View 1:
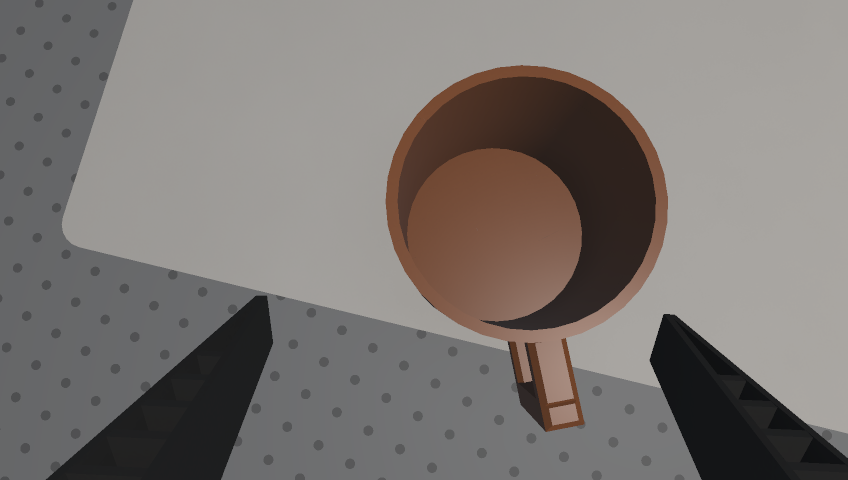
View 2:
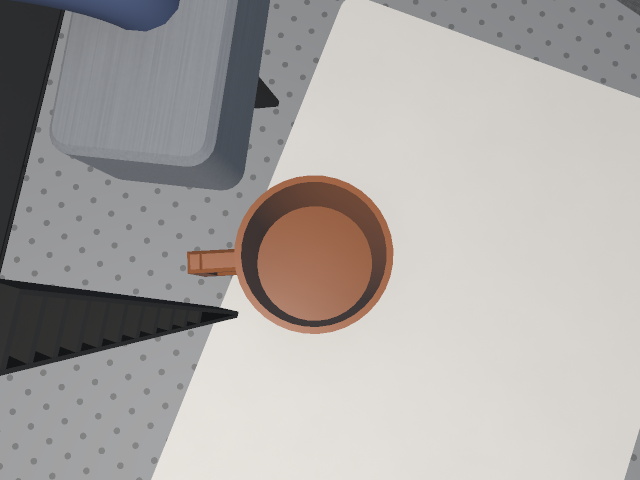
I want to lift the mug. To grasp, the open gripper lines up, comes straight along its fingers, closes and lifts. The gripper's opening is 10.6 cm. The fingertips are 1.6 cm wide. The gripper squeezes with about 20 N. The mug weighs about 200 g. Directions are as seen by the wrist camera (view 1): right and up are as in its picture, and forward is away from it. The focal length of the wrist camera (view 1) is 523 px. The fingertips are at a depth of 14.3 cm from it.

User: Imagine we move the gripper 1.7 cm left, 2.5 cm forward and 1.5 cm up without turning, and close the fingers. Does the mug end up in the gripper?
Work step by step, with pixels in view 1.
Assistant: Open fingertips: (240, 261) and (568, 275)
Their height above the table: 5.8 cm
Way in: a finger hits the mug at (586, 328).
Answer: No
